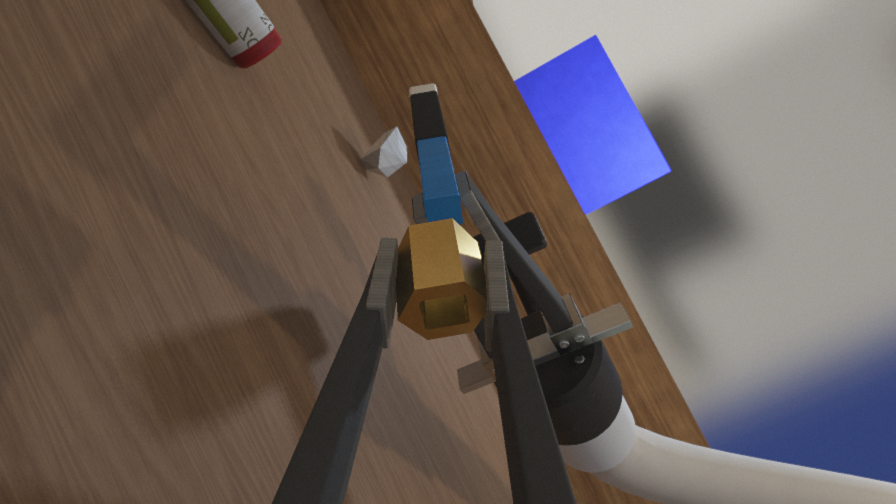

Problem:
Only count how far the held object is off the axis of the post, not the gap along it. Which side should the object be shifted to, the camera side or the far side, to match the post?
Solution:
The far side, 1 mm.
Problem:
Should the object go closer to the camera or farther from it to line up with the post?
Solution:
Farther
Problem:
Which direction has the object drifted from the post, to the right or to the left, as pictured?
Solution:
It has drifted to the left.
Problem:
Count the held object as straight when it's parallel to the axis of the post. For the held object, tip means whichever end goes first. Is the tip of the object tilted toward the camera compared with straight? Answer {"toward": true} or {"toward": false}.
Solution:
{"toward": true}
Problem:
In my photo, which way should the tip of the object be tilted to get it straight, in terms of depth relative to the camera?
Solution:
Away from the camera
